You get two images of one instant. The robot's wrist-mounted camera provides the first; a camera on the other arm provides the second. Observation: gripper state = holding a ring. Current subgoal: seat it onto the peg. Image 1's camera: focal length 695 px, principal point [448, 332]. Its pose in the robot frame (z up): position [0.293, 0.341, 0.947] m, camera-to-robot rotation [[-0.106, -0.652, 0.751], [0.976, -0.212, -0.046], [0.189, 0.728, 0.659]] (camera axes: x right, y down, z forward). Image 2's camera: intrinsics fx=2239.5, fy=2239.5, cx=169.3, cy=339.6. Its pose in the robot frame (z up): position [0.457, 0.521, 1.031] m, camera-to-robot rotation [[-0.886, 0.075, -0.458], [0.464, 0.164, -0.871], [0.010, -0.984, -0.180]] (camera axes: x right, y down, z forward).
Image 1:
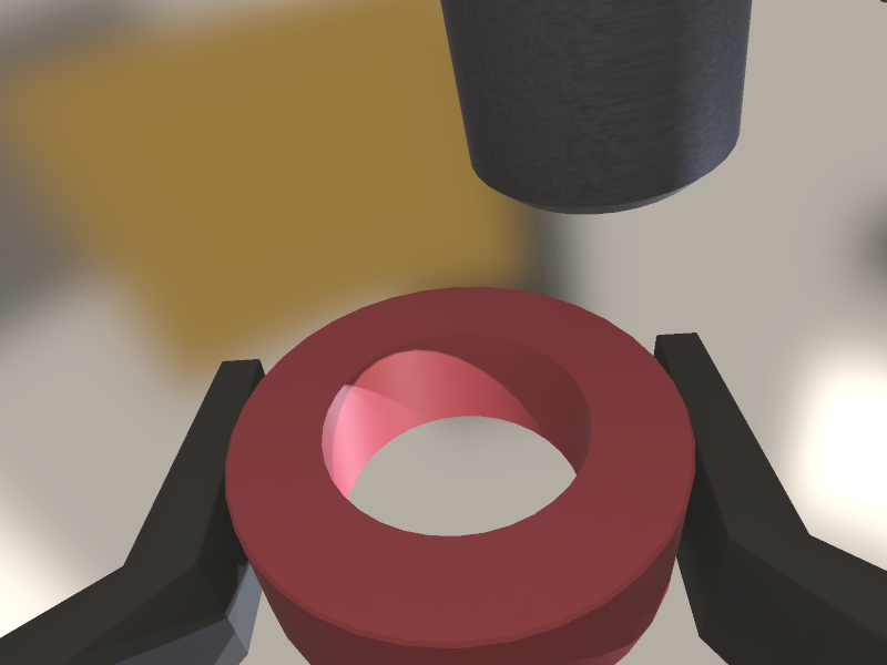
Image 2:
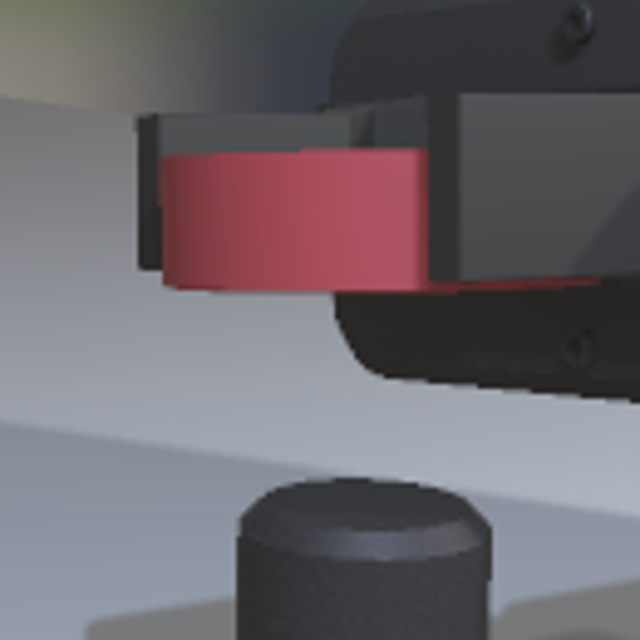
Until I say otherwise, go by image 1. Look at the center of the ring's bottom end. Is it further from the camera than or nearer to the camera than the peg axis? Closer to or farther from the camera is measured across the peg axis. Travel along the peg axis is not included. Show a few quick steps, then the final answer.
Image 1: leading end at [455, 420], peg at [599, 154]
Image 2: leading end at [379, 283], peg at [365, 503]
Let g be the gap along the axis, d the offset away from image 1's camera, and s the offset to the right in image 1
s ≈ -16.7 mm
In image 1 it looks 22.8 mm out along the axis: 0.87 g - 0.48 d - 0.07 s = 22.8
In image 2 it looks 0.8 mm across the axis (right is positive): -0.78 d + 0.62 s = 0.8
Solving: g = 17.0 mm, d = -14.3 mm
Answer: nearer

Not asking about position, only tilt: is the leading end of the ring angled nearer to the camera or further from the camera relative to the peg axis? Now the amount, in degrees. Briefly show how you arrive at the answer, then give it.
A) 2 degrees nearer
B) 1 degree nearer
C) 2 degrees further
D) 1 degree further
Leading end at [455, 420]
10 mm back along its center line: [462, 486]
If it were straight, that would be at [473, 482]
The difference has a component of 3.3 px nearer to the camera
At about 8.07 px/mm, that's 3.3 / 8.07 = 0.4 mm
Its rear end leans asin(0.4 / 10) = 2° that way, so its leading end points further from the camera
Answer: C

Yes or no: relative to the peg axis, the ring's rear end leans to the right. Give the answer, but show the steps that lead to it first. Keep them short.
Leading end at [455, 420]
10 mm back along its center line: [462, 486]
If it were straight, that would be at [473, 482]
The difference has a component of 10.6 px to the left
At about 9.62 px/mm, that's 10.6 / 9.62 = 1.1 mm
Its rear end leans asin(1.1 / 10) = 6° that way, so its leading end points to the right
Answer: no

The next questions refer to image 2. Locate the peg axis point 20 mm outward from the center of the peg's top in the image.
[371, 286]

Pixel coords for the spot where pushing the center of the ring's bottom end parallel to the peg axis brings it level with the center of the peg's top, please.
[375, 449]

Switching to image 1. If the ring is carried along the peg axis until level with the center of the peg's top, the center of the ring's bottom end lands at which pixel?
[415, 280]
